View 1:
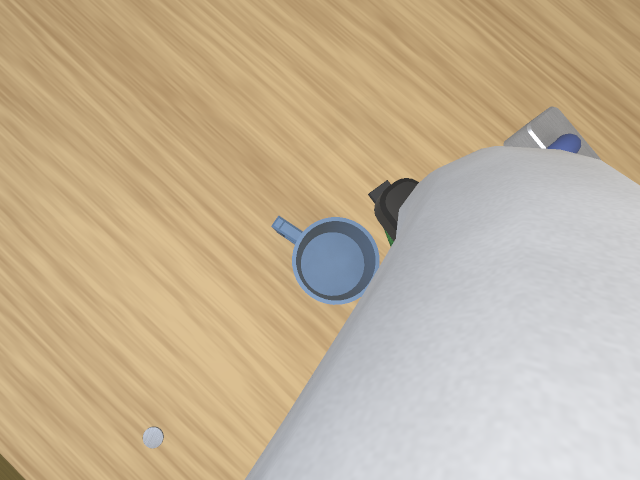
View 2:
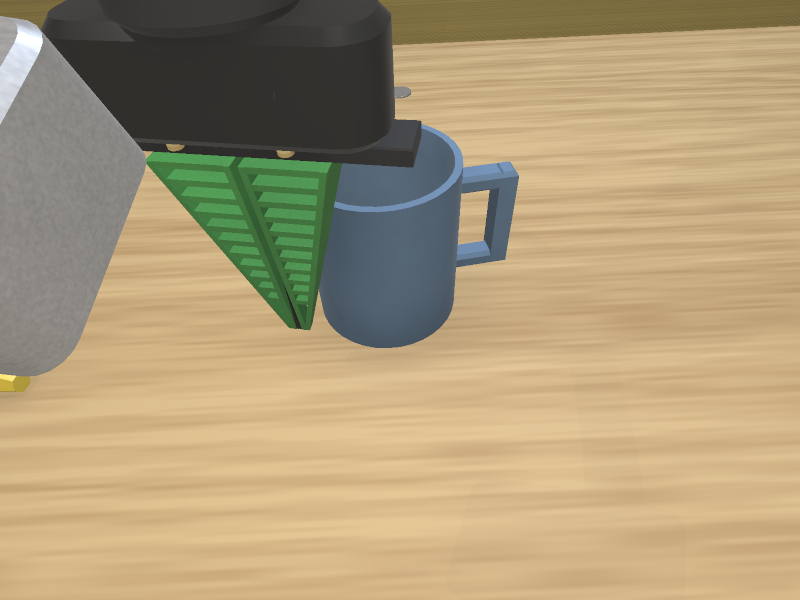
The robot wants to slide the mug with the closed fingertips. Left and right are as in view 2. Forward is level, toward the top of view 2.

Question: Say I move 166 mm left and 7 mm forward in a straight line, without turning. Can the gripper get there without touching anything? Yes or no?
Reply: Yes
